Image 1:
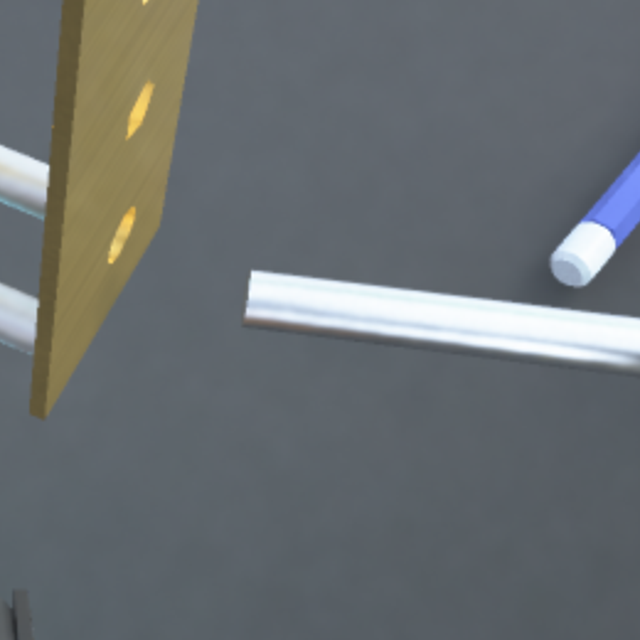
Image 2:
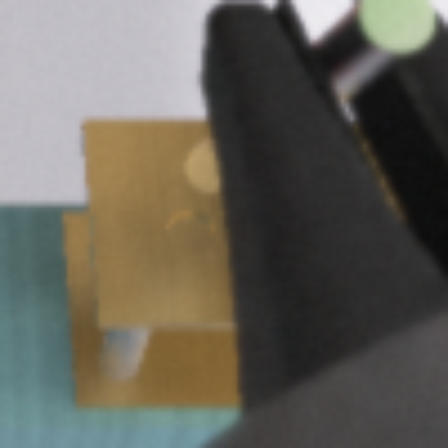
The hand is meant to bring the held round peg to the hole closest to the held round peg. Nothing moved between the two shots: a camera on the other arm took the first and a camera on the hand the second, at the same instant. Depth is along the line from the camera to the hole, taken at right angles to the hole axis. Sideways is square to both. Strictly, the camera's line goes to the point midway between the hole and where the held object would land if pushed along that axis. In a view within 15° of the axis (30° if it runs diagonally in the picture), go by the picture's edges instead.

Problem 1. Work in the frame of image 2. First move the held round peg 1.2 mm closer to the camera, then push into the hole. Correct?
No. Swing the held round peg's back end 7° left and 18° farther from the camera, pivoting on its tip. Then make that move, and push it straight in.

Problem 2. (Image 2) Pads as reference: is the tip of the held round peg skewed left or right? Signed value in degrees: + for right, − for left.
0
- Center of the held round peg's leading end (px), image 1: x=245, y=298
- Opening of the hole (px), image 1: x=122, y=234
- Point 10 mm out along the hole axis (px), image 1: x=223, y=276
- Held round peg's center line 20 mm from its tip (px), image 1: x=474, y=327
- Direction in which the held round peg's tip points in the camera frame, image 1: [-0.99, -0.14, 0.09]
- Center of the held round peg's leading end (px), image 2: x=209, y=168
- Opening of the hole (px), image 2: x=192, y=231
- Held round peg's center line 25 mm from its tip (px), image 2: x=259, y=128
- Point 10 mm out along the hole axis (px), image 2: x=206, y=191
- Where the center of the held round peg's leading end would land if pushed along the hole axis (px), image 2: x=191, y=221
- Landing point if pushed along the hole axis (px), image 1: x=116, y=244
